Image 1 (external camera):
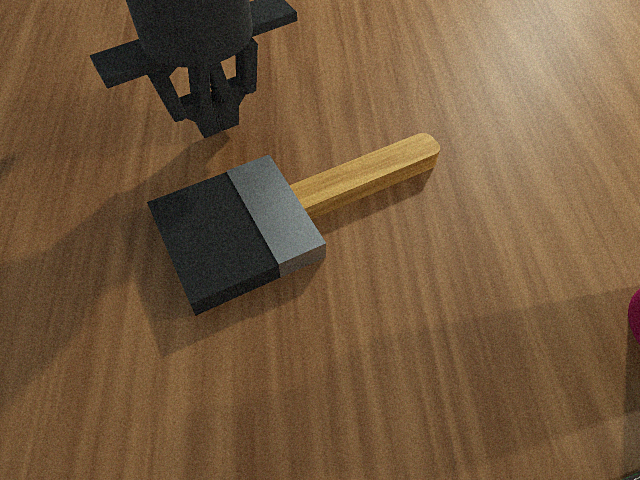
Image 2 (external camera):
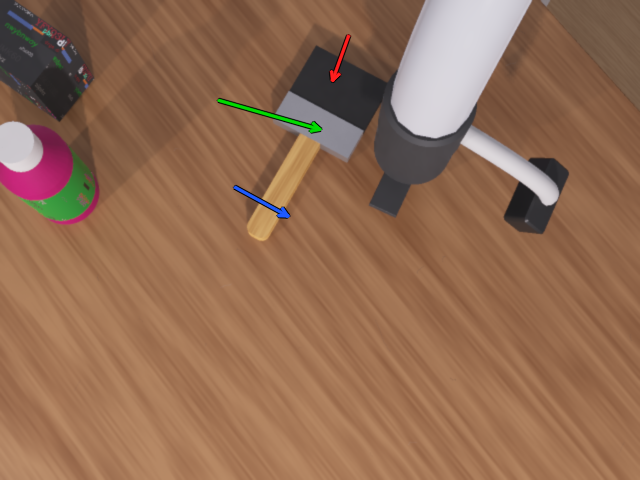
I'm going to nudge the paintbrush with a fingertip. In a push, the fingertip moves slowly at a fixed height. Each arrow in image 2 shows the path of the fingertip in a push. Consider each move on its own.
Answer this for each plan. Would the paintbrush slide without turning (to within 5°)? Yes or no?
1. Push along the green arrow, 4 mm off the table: Yes
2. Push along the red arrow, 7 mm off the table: Yes
